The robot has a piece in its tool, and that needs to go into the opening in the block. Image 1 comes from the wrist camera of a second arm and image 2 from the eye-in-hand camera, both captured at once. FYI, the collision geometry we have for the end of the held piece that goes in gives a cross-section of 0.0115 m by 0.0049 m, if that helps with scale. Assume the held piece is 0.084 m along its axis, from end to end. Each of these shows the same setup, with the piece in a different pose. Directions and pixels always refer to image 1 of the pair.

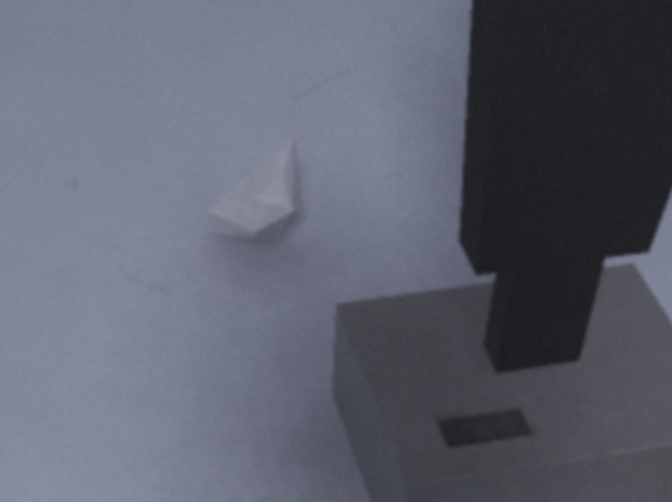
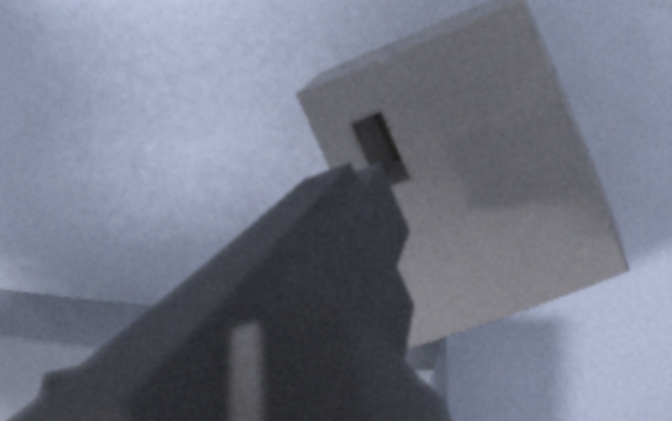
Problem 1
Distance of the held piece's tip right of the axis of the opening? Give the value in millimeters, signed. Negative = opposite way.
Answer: 4.1
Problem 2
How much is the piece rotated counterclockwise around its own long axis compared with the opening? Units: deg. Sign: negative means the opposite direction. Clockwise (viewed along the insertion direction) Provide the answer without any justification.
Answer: -0.1
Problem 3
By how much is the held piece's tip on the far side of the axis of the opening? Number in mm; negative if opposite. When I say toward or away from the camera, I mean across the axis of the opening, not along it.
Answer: 2.1

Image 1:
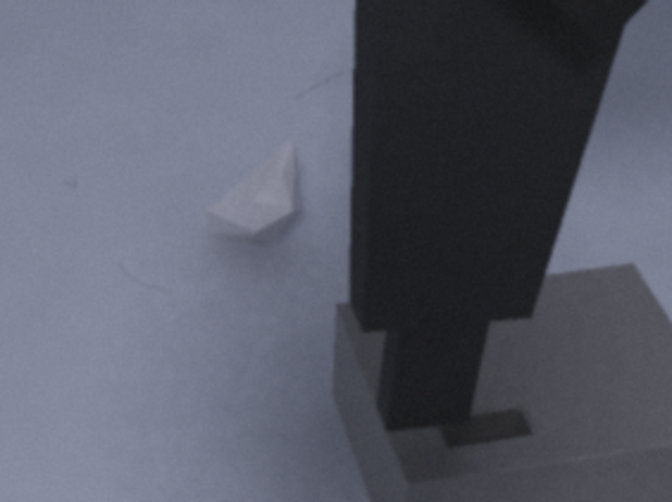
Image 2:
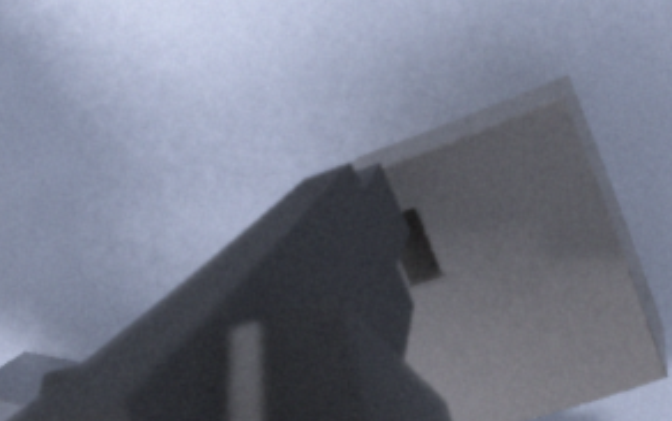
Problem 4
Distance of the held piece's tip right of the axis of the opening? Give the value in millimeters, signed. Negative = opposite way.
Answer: -8.6
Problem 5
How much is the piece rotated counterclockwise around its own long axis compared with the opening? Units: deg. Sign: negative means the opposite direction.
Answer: 0.0
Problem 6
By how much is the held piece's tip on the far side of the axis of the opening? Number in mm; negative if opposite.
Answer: -4.2
